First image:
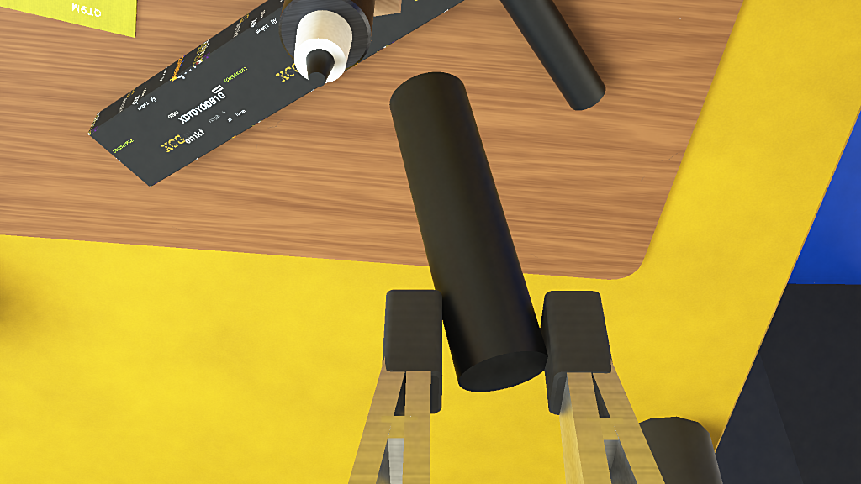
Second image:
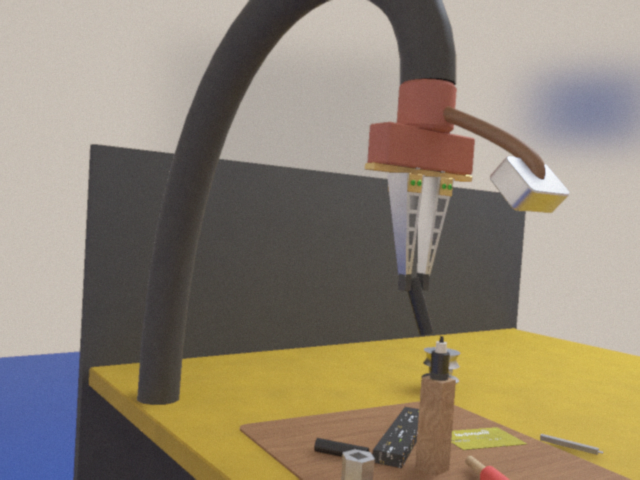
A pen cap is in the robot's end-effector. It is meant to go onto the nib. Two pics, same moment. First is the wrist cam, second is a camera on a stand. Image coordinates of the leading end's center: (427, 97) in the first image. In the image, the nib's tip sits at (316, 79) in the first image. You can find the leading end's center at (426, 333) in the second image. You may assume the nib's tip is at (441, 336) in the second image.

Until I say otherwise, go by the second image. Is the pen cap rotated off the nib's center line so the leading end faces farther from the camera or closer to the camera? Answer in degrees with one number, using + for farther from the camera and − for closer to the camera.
0

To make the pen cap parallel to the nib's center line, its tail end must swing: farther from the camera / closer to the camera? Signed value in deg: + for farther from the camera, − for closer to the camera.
0

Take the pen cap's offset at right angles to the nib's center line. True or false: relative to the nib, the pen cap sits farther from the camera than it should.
False

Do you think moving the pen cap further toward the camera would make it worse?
Yes

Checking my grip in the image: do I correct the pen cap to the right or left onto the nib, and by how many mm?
Right, 15 mm

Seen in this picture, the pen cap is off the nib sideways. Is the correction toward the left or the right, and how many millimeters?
Toward the right, 15 mm
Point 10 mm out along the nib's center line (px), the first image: (311, 111)
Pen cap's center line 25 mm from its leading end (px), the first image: (458, 210)
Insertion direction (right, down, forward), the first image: [0.01, -0.70, 0.72]
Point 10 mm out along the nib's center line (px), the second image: (442, 326)
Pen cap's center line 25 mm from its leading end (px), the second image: (419, 308)
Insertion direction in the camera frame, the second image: [-0.07, 1.00, 0.04]
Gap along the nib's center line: 4 mm
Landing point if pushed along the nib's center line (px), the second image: (426, 337)
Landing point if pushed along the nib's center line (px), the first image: (427, 86)
